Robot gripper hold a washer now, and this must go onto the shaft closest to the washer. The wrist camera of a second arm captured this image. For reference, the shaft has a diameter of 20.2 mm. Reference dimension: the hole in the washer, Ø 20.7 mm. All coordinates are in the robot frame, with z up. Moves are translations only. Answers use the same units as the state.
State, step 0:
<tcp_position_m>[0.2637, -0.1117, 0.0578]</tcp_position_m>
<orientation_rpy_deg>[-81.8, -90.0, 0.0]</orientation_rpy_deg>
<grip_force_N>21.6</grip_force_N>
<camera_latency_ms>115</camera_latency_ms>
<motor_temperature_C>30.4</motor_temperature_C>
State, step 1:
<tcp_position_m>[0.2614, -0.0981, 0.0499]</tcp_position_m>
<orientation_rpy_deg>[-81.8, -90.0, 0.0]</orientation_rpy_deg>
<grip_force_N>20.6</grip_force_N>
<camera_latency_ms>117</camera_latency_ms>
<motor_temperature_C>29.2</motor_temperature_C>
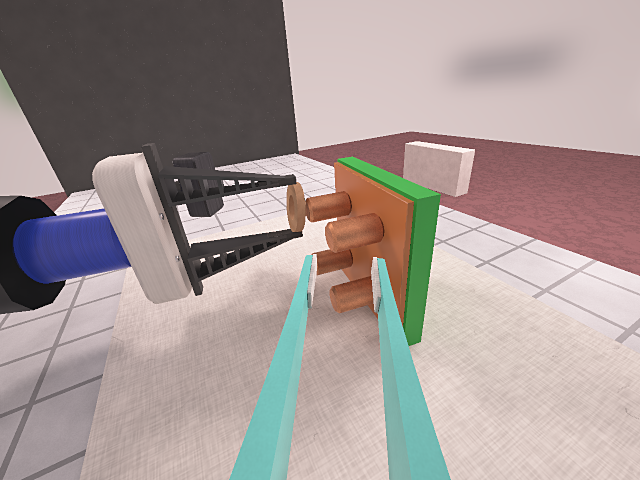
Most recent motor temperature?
29.2 C

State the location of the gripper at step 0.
[0.2637, -0.1117, 0.0578]
